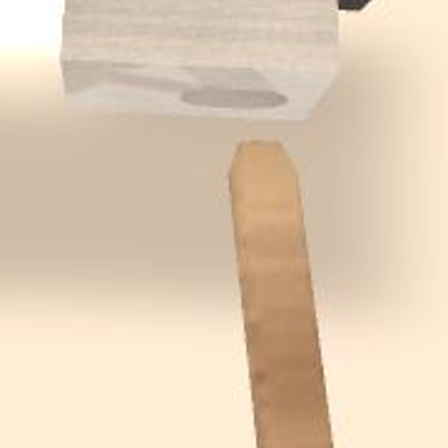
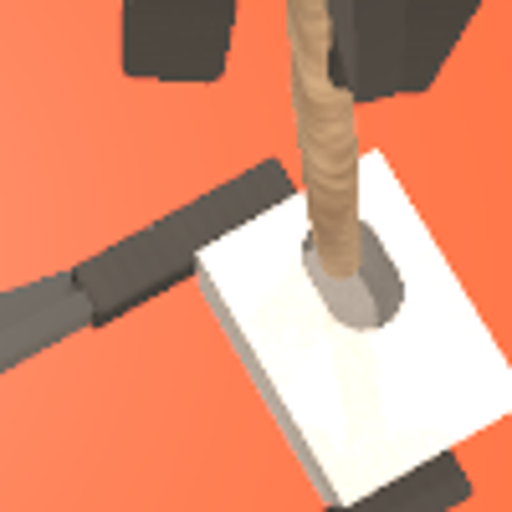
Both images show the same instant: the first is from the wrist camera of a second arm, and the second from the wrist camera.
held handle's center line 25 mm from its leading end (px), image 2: (330, 198)

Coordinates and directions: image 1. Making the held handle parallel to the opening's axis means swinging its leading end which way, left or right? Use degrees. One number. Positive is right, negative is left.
+6

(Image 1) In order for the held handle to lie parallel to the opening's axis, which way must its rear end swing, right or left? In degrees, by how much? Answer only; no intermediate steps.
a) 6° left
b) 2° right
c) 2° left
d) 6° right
a
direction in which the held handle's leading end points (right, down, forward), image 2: [0.12, 0.23, 0.96]

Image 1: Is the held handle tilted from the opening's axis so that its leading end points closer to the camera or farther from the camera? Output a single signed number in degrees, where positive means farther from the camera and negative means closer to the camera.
+1
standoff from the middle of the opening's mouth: 6.0 mm
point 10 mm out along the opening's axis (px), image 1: (233, 174)
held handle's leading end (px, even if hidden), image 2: (334, 246)
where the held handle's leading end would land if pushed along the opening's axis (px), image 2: (331, 252)
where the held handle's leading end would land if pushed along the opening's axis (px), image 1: (259, 98)
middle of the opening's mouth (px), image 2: (352, 272)
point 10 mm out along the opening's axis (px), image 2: (359, 263)
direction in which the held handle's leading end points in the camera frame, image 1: [-0.06, -0.94, 0.35]
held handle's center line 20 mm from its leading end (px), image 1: (278, 304)
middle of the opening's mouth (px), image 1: (233, 99)

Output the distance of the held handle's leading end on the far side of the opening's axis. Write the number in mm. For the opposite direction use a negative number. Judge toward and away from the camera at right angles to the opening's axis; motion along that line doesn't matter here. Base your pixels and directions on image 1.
-0.5
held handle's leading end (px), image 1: (259, 143)

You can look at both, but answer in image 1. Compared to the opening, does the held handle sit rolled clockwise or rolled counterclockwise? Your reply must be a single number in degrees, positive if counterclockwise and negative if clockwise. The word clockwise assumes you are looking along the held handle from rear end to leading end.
-15

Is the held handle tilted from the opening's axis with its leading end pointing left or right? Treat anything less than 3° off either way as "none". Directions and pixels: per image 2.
right

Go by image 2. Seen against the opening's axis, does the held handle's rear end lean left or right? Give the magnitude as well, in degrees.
5° left
